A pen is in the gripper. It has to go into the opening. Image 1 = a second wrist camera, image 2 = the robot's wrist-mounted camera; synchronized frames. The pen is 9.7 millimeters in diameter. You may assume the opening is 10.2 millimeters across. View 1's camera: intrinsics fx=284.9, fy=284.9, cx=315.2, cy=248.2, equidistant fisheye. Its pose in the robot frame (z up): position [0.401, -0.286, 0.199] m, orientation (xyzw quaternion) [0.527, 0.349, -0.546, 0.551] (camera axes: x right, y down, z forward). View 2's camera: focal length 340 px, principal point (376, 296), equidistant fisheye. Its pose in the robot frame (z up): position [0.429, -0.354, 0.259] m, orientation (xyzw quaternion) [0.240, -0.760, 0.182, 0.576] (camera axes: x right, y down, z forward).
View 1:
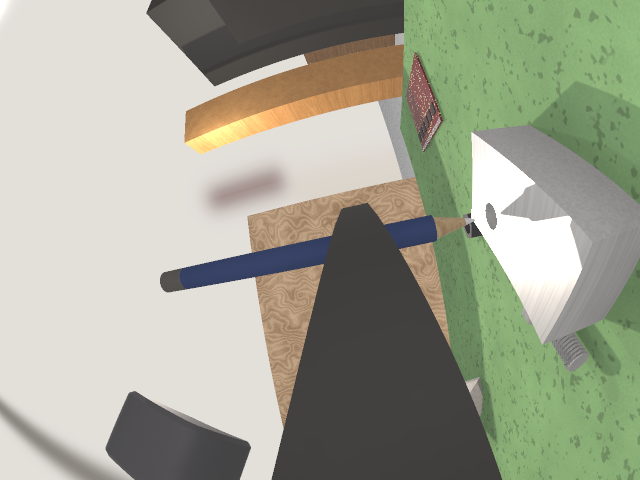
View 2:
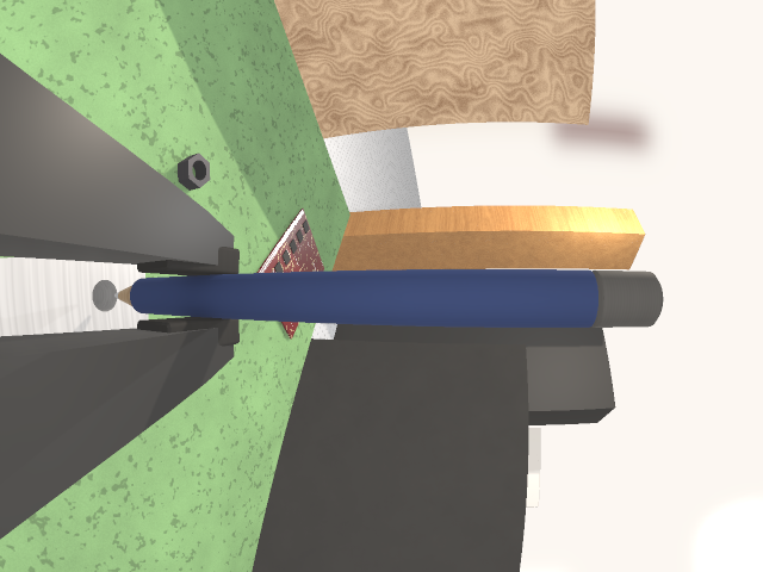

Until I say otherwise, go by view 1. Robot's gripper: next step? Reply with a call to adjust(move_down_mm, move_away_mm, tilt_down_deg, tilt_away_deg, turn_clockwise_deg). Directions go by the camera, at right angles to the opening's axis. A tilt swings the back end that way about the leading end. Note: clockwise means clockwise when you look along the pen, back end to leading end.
adjust(0.1, -0.1, 0, 0, 0)
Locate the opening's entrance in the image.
(490, 216)
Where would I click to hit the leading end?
(474, 219)
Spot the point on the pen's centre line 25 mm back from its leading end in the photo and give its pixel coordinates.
(411, 232)
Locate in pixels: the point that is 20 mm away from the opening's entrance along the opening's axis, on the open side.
(442, 226)
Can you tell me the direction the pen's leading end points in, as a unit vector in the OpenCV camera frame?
[0.96, -0.20, -0.20]
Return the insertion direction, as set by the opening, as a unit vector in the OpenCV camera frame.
[0.96, -0.20, -0.20]
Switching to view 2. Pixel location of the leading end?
(115, 295)
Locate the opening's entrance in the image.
(105, 295)
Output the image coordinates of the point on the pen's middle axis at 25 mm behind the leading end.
(161, 295)
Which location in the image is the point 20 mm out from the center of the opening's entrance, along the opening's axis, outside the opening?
(136, 295)
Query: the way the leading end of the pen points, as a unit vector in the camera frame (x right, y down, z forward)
[-0.96, -0.01, 0.27]
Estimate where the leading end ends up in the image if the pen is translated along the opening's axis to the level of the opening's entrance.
(105, 295)
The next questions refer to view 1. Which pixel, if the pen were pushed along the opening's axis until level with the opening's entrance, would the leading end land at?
(490, 216)
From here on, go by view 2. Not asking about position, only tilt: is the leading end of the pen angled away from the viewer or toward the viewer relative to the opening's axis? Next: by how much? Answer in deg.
0°
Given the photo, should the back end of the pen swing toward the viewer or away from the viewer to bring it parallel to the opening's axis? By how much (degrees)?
0°
